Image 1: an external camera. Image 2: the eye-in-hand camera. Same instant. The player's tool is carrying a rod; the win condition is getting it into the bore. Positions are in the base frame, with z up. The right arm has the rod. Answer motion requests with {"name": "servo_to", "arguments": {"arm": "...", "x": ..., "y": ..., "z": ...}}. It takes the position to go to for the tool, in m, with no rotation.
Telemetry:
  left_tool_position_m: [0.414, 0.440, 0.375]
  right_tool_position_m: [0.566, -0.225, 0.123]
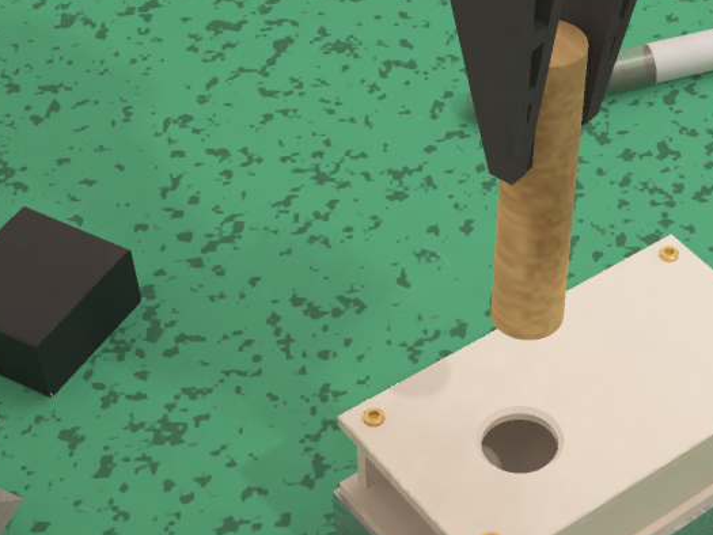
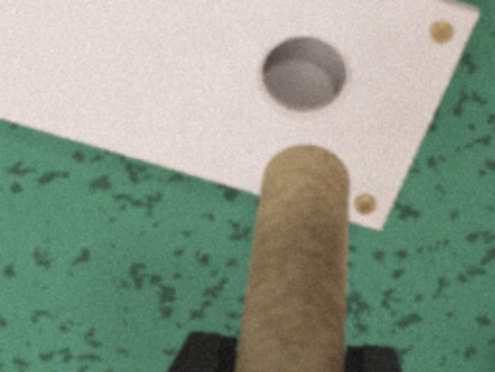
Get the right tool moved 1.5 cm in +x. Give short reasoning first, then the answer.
Now at [0.566, -0.225, 0.123]
Move by [0.015, 0.000, 0.000]
x: 0.566 + 0.015 = 0.581
y: -0.225 + 0.000 = -0.225
z: 0.123 + 0.000 = 0.123
=> {"name": "servo_to", "arguments": {"arm": "right", "x": 0.581, "y": -0.225, "z": 0.123}}
